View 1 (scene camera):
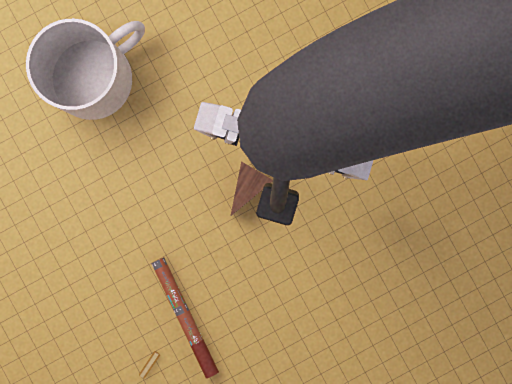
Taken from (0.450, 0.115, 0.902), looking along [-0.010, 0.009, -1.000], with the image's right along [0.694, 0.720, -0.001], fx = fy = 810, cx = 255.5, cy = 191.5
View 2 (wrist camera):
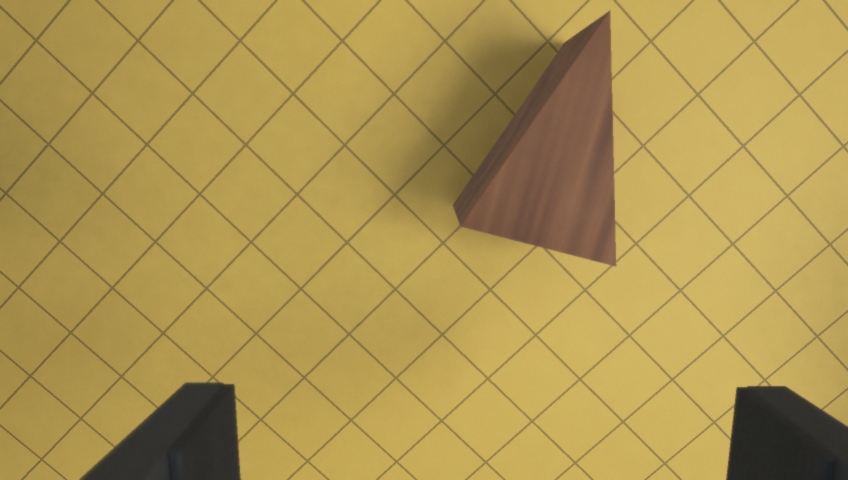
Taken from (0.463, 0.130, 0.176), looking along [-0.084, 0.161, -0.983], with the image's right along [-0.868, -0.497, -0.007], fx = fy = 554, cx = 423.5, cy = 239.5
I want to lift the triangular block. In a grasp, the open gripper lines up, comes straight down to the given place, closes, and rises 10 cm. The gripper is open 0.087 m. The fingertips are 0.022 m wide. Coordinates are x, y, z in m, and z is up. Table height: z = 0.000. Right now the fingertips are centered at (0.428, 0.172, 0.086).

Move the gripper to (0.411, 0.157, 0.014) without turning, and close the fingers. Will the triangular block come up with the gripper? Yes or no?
No

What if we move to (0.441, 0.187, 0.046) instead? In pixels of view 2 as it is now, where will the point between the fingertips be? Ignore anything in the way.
(391, 382)
